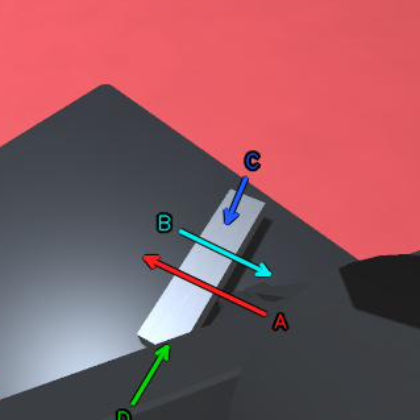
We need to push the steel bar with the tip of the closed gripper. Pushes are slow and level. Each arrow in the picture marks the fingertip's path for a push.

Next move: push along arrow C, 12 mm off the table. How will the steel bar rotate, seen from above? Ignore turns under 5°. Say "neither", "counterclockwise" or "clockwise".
neither
